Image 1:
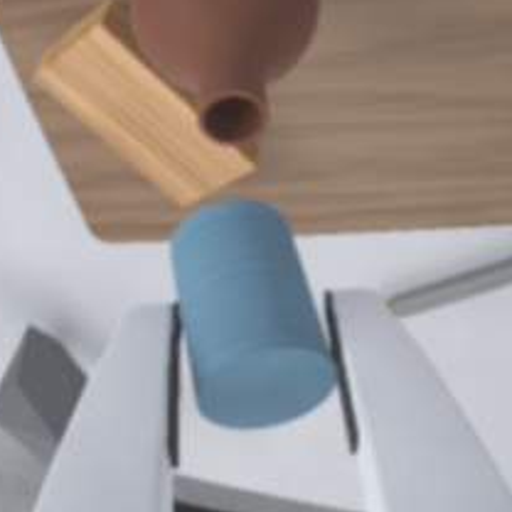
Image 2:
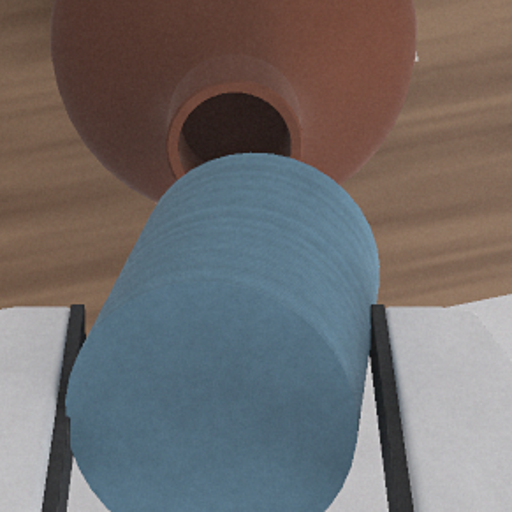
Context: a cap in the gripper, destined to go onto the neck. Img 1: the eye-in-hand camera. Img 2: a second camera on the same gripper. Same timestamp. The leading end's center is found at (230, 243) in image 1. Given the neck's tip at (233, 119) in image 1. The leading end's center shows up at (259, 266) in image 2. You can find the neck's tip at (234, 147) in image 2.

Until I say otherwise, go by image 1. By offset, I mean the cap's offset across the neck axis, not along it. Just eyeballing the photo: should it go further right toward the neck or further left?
It should go further right.
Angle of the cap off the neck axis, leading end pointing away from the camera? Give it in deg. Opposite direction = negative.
0
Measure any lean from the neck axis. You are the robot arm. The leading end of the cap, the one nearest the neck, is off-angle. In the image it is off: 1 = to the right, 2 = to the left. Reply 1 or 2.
2
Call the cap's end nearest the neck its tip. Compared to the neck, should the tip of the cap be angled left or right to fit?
Right.
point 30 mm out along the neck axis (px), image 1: (241, 237)
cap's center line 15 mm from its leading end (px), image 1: (249, 318)
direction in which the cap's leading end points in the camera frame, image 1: [-0.20, -0.65, 0.73]
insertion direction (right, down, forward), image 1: [-0.07, -0.67, 0.74]
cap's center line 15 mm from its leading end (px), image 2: (234, 342)
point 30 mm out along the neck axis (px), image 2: (236, 260)
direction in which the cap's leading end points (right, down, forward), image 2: [0.13, -0.21, 0.97]
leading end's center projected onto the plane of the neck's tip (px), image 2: (253, 147)
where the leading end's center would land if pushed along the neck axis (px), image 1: (223, 120)
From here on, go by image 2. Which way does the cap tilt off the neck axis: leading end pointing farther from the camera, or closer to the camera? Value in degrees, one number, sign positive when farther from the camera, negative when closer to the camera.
0
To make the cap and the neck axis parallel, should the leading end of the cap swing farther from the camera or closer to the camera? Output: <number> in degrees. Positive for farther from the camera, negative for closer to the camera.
0
